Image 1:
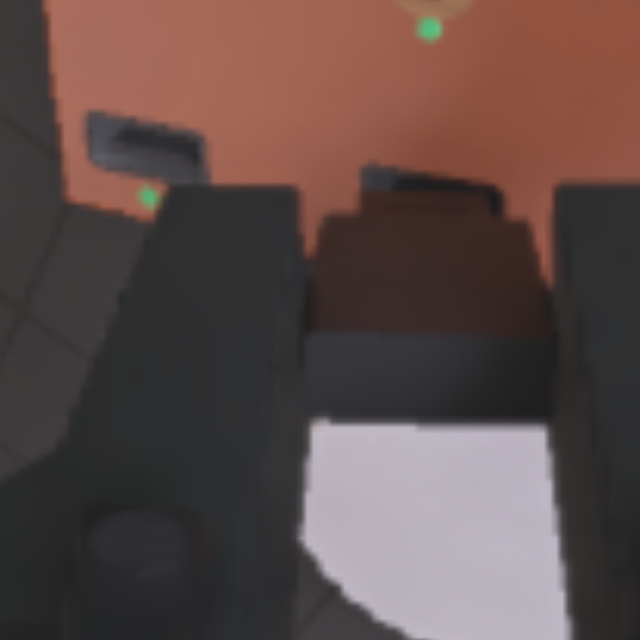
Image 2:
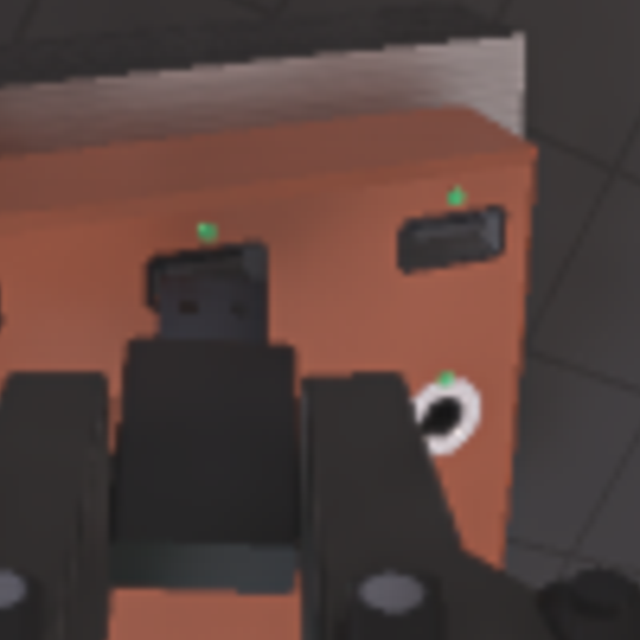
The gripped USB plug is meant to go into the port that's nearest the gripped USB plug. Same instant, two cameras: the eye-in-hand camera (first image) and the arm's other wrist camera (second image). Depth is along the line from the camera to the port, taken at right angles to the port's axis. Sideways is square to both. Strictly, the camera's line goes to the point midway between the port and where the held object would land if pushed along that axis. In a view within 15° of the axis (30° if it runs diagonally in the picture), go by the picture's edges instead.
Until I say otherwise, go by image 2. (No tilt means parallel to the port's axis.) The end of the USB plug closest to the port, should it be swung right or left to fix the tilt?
It should be swung left.
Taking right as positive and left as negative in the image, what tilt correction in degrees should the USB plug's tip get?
-25°
